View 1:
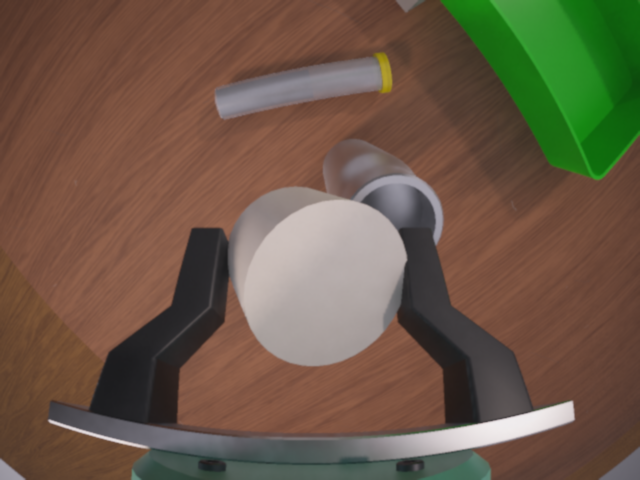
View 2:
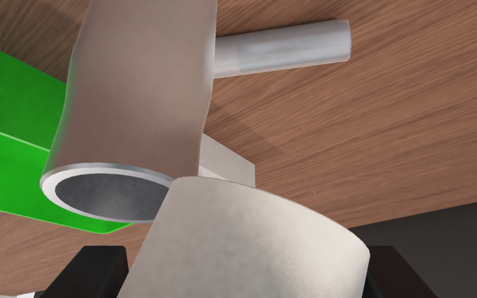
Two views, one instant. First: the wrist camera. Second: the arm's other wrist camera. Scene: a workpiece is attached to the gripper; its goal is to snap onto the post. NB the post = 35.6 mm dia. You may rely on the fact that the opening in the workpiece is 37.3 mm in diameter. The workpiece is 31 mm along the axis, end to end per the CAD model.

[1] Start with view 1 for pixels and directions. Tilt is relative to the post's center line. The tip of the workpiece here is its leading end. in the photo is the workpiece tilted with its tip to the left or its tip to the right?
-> left

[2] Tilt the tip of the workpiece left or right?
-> Right
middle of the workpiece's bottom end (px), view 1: (293, 254)
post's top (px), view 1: (395, 226)
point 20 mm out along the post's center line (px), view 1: (411, 248)
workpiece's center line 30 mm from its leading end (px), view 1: (332, 289)
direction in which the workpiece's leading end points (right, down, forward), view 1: [-0.35, -0.22, 0.91]
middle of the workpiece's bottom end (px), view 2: (264, 223)
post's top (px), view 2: (122, 200)
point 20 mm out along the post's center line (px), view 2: (104, 290)
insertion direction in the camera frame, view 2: [0.00, -0.86, 0.51]
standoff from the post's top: 7.8 mm
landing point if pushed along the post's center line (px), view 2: (263, 189)
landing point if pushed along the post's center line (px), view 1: (294, 244)

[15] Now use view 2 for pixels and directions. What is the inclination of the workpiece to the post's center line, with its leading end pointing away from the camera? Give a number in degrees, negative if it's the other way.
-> -9.3

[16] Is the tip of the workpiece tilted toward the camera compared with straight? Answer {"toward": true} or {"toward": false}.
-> {"toward": true}

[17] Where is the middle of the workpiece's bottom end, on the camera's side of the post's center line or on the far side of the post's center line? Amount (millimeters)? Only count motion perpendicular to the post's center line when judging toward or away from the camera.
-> camera's side, 11.8 mm
